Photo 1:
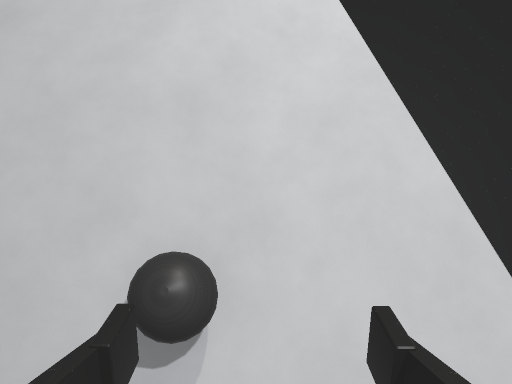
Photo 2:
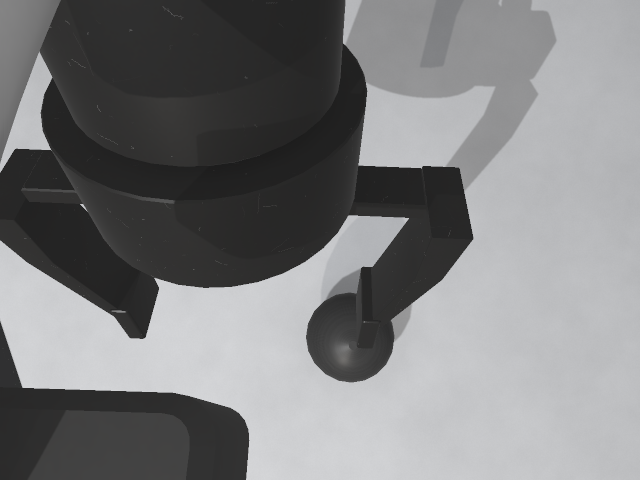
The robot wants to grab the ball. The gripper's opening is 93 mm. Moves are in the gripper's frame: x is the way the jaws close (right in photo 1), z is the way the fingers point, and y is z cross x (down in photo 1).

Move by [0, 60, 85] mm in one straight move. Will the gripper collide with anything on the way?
Yes.

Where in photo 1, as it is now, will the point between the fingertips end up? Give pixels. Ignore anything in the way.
[253, 333]

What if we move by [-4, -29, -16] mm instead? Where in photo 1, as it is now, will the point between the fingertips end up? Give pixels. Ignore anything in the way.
[241, 288]

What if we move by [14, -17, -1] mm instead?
[288, 297]

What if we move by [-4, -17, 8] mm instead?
[243, 284]

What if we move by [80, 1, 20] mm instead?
[428, 311]

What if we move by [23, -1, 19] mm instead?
[303, 305]

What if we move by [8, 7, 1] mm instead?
[272, 347]

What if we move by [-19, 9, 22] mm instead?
[213, 320]

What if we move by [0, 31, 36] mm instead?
[252, 343]
